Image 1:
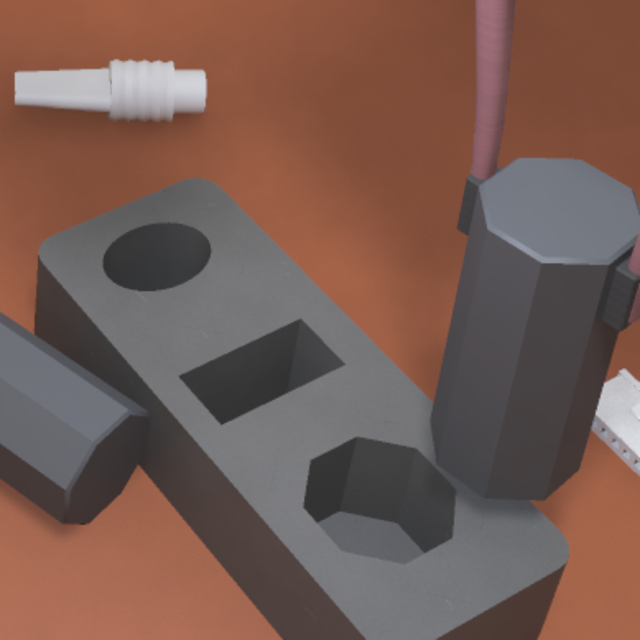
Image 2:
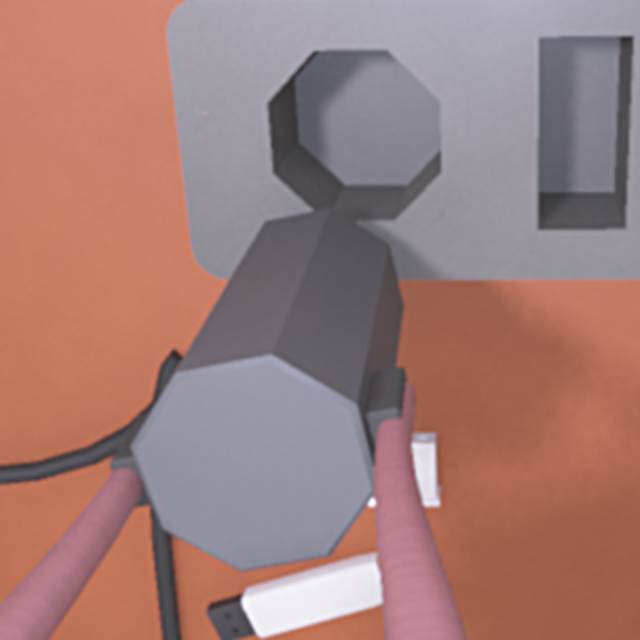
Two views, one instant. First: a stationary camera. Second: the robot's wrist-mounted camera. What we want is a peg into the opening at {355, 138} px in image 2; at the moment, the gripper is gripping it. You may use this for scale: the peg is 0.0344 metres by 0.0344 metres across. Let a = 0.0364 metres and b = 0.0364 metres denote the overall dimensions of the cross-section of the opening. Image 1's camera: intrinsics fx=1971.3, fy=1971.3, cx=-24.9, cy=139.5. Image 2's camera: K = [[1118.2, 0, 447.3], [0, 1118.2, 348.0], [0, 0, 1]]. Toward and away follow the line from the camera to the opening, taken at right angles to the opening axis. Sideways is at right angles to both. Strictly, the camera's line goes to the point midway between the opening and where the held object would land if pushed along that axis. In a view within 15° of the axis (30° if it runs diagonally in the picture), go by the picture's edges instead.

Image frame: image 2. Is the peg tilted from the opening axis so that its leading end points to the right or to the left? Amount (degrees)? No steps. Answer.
2 degrees left
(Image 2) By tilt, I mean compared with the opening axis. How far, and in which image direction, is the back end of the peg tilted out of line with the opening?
2° to the right
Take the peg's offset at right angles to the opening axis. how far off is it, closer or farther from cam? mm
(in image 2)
farther, 30.4 mm
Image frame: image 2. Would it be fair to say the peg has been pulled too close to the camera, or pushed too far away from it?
pushed
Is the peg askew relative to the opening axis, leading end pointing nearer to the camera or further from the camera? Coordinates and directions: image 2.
further
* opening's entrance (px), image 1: [380, 498]
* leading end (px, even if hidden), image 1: [503, 447]
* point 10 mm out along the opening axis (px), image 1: [386, 473]
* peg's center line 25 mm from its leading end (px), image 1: [520, 378]
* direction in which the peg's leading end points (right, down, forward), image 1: [0.01, 0.76, 0.65]
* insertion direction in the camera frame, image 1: [-0.02, 0.74, 0.68]
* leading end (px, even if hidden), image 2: [319, 289]
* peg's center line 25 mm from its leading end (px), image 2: [303, 332]
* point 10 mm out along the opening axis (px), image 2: [348, 148]
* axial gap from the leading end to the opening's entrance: 9.6 mm
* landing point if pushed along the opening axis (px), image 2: [326, 274]
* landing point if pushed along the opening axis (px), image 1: [495, 471]
